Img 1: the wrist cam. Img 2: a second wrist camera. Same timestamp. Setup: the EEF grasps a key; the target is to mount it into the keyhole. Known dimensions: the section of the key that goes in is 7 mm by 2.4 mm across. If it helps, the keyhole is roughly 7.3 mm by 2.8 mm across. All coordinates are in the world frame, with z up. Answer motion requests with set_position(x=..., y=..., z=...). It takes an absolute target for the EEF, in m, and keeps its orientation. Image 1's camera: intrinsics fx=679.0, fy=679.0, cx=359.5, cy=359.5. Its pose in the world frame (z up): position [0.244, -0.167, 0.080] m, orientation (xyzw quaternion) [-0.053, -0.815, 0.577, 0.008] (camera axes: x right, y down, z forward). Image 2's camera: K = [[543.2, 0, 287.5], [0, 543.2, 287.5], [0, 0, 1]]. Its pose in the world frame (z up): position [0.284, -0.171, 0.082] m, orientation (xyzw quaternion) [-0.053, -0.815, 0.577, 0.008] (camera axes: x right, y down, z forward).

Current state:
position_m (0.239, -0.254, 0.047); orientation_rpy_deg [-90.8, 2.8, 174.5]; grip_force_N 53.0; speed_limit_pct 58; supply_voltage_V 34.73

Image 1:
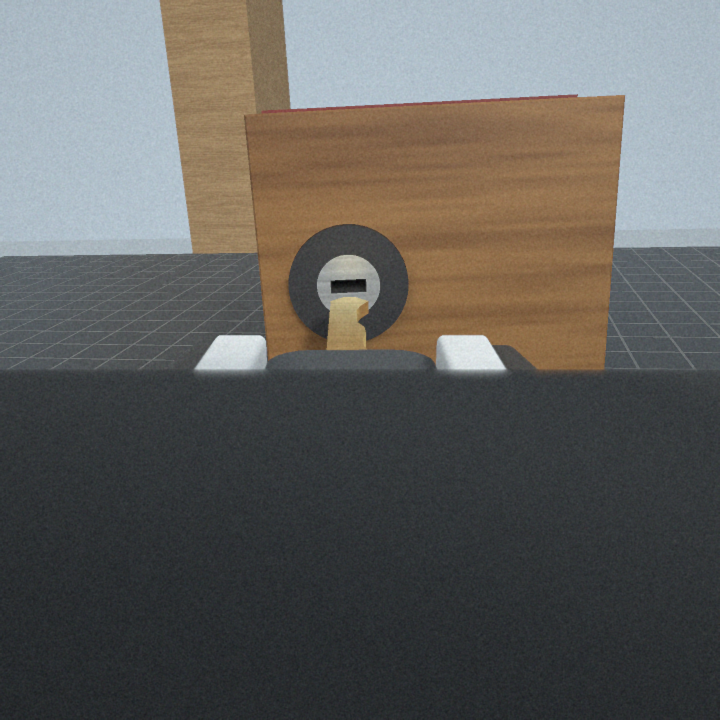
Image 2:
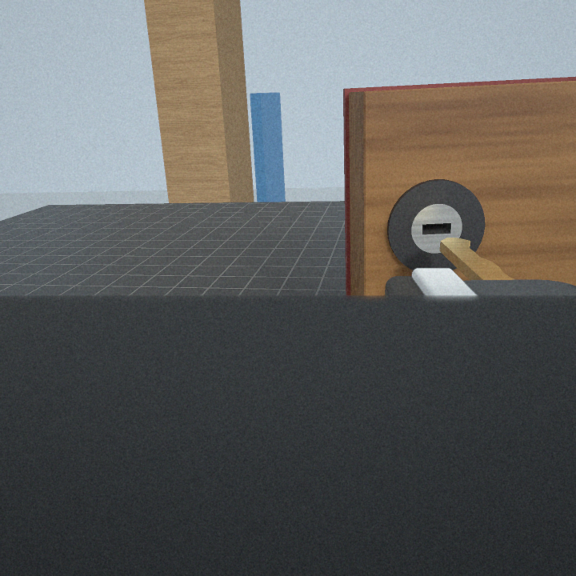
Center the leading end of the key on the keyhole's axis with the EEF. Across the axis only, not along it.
set_position(x=0.239, y=-0.254, z=0.047)

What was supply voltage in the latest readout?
34.73 V
